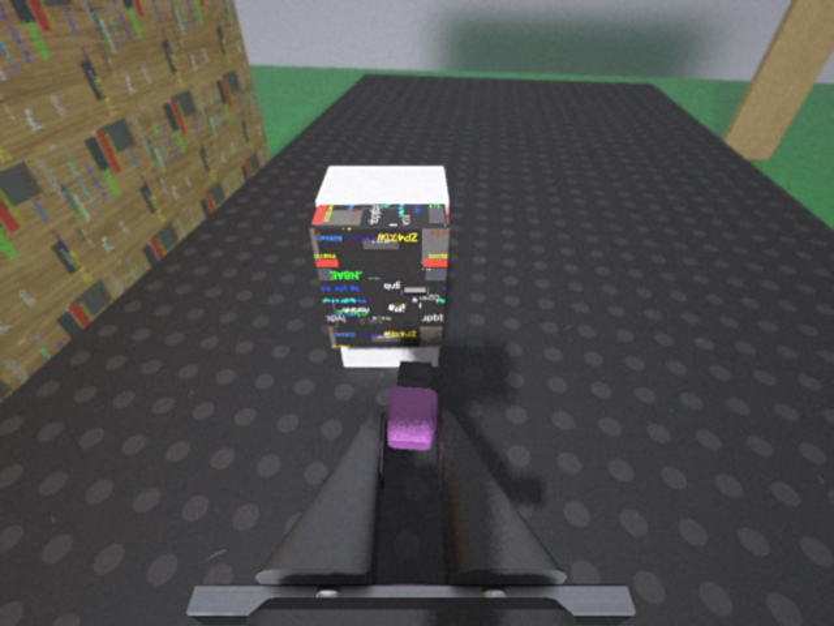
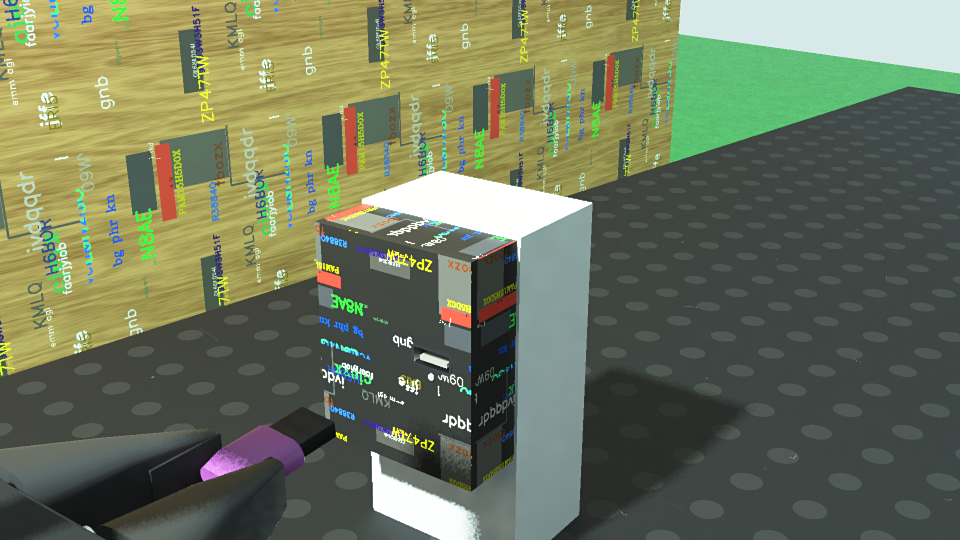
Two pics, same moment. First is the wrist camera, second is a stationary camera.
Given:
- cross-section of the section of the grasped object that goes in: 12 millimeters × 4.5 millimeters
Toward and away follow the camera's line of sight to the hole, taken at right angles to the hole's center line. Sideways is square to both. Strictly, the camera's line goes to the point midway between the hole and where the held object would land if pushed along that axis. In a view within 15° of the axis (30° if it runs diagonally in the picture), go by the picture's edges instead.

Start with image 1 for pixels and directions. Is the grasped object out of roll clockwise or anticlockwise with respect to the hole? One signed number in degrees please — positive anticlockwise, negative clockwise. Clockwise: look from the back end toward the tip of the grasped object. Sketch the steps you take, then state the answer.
Across its tip, its midline runs from [399, 363] to [431, 365]
Matched to the hole, that would run from [399, 363] to [431, 365]
So it's rolled about 0°
So: 0
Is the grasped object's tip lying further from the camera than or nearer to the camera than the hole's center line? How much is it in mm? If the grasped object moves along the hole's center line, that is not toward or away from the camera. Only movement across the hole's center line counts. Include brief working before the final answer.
Image 1: tip at [415, 364], hole at [414, 290]
Image 2: tip at [319, 421], hole at [431, 359]
Let g be the gap along the axis, d the offset away from image 1's camera, and s the offset to the right in image 1
s ≈ 0.0 mm
In image 1 it looks 27.3 mm out along the axis: 0.63 g + 0.78 d = 27.3
In image 2 it looks -0.5 mm across the axis (down is positive): 0.8 d + 0.6 s = -0.5
Solving: g = 44.1 mm, d = -0.6 mm
So: nearer, 0.6 mm
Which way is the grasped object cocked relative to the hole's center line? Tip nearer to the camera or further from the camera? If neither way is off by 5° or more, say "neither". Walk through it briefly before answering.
If it were straight, the grasped object would be seen about 49° from end-on
It's seen about 56° from end-on
Its back end leans 56 - 49 = 7° further from the camera, so its tip points nearer to the camera
So: nearer
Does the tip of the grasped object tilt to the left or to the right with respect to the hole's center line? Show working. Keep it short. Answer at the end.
Tip at [415, 364]
30 mm back along its center line: [409, 442]
If it were straight, that would be at [416, 437]
The difference has a component of 7.2 px to the left
At about 3.14 px/mm, that's 7.2 / 3.14 = 2.3 mm
Its back end leans asin(2.3 / 30) = 4° that way, so its tip points to the right
So: right
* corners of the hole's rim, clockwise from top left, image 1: [401, 286], [428, 286], [428, 295], [401, 295]
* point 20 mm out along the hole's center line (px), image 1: [415, 320]
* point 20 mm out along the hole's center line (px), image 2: [384, 386]
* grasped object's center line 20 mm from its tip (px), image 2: [256, 461]
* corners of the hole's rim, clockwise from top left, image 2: [413, 346], [449, 357], [449, 373], [414, 362]
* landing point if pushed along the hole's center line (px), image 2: [431, 357]
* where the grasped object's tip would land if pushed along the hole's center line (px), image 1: [414, 289]
